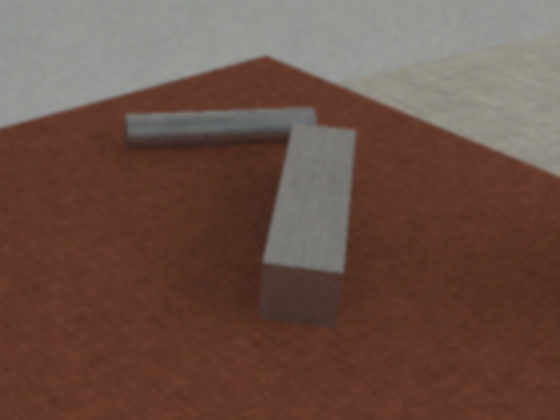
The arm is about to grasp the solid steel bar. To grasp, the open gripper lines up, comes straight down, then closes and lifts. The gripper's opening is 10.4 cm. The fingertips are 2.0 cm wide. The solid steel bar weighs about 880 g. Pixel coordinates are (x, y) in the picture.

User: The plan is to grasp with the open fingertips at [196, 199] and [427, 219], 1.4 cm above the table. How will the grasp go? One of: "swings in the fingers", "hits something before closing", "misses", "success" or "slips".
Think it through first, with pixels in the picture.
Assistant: Way in: clear.
The fingers overlap it by 1.3 cm from their tips.
Width at the pads: 3.2 cm
Once gripped, the pads press on it head-on.
Weight: about 880 g
Center of mass: [311, 214], 0.4 cm horizontally from the middle of where it's gripped
The pads can hold that.
Answer: success
